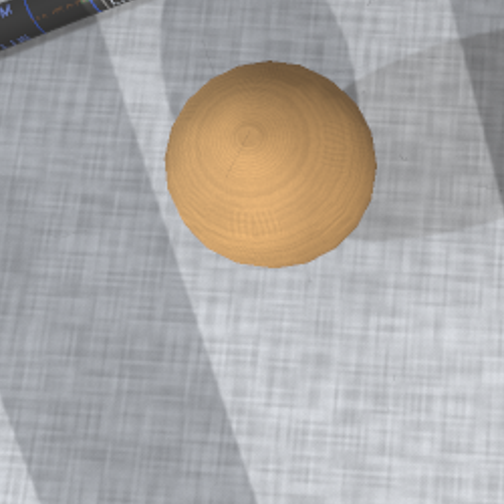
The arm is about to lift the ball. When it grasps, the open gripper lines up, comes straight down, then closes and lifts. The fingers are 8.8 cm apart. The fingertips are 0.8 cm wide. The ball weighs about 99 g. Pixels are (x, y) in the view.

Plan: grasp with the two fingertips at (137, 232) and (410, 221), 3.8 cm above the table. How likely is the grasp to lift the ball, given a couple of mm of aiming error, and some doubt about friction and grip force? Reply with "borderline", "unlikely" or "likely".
borderline
